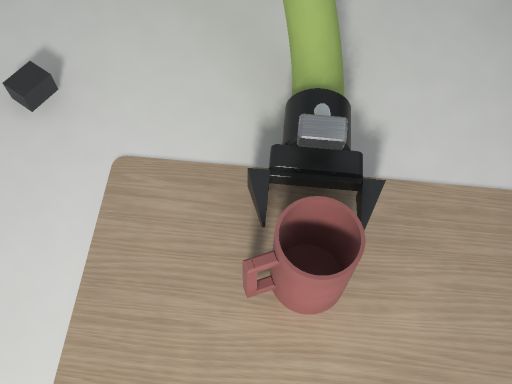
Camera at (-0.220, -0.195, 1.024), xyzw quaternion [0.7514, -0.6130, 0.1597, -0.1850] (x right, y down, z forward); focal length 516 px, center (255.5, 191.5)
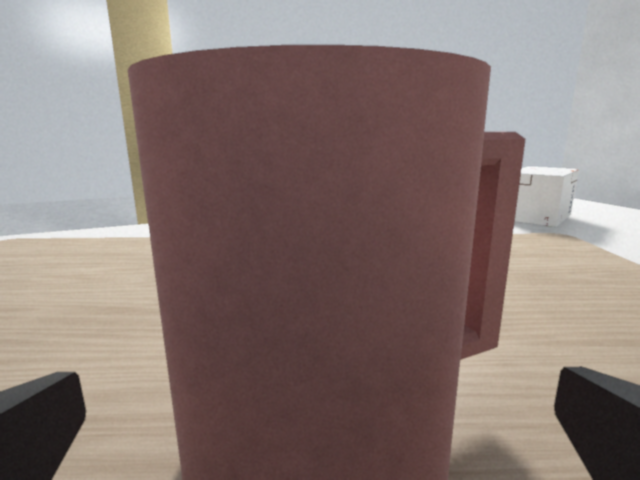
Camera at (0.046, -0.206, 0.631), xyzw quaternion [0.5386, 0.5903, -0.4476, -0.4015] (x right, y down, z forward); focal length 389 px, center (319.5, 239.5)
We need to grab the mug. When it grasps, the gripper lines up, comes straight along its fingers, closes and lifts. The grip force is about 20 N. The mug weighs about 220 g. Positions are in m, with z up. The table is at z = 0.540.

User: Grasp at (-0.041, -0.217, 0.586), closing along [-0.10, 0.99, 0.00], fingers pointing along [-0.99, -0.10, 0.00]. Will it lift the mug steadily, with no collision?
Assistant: Yes
